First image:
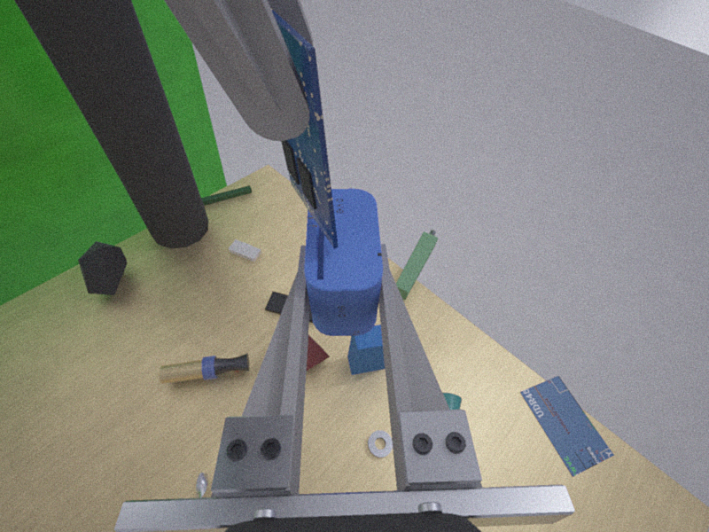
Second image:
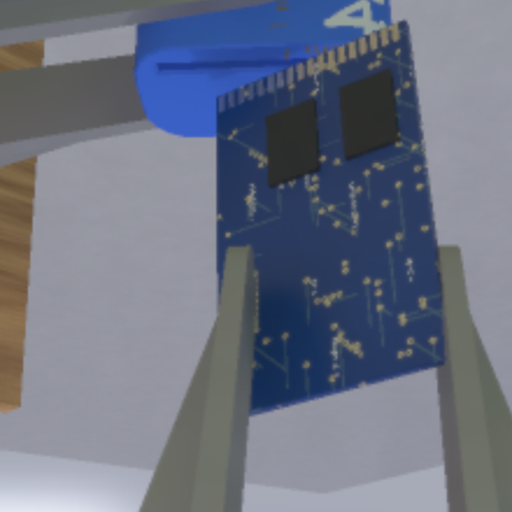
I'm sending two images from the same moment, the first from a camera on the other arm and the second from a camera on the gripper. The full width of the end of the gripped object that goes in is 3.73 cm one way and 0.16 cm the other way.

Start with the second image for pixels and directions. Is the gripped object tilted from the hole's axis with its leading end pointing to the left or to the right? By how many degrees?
1° left
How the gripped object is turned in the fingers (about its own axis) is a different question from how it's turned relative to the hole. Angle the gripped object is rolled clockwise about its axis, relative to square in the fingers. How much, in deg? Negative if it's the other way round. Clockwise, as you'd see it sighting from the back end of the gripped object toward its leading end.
-27
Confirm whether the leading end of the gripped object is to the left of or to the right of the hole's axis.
right
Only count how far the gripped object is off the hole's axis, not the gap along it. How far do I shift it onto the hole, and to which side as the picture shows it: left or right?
8 mm to the left
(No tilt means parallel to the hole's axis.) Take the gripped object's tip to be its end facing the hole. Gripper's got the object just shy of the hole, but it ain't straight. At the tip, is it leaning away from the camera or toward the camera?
Away
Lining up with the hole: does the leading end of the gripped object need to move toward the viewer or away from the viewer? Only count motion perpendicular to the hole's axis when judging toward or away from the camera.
away
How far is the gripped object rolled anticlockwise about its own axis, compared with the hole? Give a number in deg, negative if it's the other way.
+27
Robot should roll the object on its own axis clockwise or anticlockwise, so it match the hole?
clockwise
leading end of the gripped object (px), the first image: (313, 214)
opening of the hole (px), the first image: (321, 234)
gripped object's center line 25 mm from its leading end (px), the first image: (302, 156)
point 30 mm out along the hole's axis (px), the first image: (314, 166)
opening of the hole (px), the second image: (263, 65)
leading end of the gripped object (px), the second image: (308, 61)
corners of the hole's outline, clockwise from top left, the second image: (155, 65), (370, 58), (369, 65), (157, 73)
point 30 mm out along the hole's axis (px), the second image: (265, 210)
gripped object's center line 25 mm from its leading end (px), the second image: (316, 178)
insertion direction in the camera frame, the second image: [-0.05, -0.91, 0.42]
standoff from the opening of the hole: 2 mm
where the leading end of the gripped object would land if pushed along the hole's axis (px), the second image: (308, 52)
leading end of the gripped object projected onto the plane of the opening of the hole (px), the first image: (313, 217)
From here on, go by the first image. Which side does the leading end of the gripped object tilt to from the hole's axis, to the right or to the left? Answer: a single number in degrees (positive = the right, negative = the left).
+3
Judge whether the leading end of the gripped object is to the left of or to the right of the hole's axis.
left
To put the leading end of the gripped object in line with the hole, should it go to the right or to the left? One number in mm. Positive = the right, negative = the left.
+2
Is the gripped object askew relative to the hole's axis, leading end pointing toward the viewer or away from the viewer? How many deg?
1° toward
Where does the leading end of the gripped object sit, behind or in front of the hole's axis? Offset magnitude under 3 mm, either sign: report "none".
behind
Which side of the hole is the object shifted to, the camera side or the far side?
The far side, 8 mm.
